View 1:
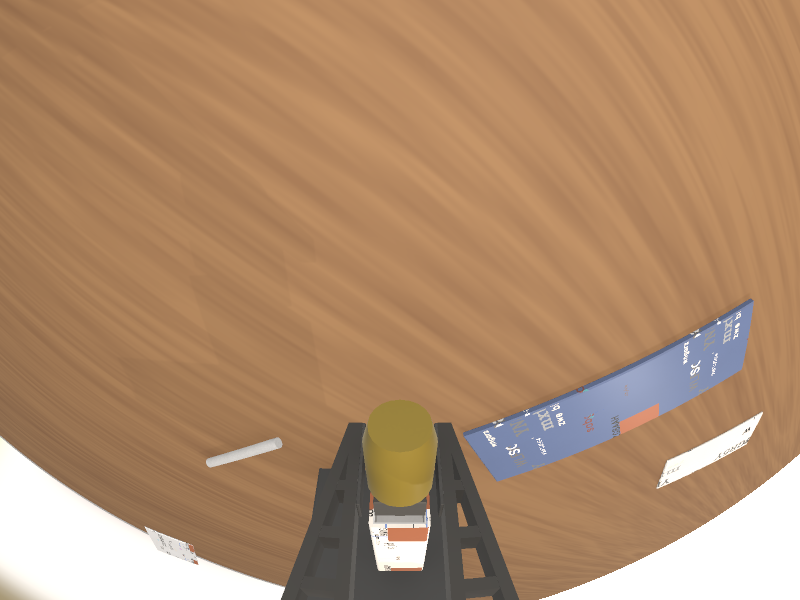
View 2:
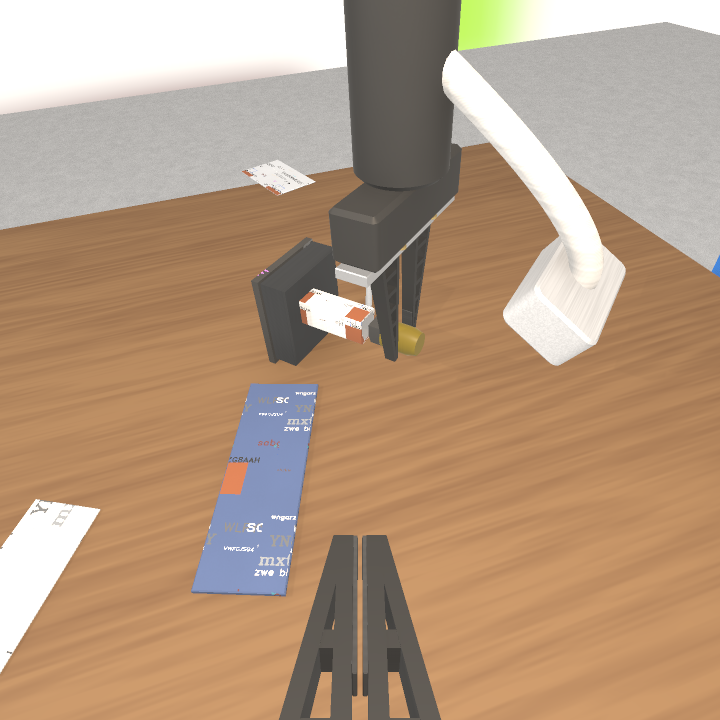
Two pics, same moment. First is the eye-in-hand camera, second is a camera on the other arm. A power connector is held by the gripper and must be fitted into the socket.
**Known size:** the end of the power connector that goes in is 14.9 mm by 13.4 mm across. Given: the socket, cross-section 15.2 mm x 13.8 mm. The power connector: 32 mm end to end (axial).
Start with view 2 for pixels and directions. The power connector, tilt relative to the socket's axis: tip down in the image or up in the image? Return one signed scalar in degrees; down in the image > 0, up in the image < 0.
0
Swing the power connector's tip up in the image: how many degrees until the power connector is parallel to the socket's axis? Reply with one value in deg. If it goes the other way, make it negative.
0
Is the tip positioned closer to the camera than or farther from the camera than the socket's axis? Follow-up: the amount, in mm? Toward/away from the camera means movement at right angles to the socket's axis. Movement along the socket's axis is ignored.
0.1 mm closer
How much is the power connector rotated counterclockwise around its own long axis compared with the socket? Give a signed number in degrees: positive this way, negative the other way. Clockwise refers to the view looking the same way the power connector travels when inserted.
0
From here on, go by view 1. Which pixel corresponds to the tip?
(399, 492)
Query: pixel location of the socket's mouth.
(399, 499)
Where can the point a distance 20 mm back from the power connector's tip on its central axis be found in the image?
(399, 454)
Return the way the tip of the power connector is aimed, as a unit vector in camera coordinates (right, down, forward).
[0.00, 0.84, 0.55]
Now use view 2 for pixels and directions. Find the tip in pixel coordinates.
(373, 328)
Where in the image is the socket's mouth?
(367, 326)
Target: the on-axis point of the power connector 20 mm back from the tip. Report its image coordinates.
(402, 338)
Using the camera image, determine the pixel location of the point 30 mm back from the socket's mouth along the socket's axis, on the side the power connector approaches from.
(410, 341)
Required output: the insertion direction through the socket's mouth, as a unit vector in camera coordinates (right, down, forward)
[-0.85, -0.32, 0.41]
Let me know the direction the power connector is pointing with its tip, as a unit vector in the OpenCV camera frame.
[-0.85, -0.33, 0.41]
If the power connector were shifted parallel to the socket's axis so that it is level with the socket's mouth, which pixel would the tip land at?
(367, 326)
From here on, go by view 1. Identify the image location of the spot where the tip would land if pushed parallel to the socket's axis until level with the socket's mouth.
(400, 499)
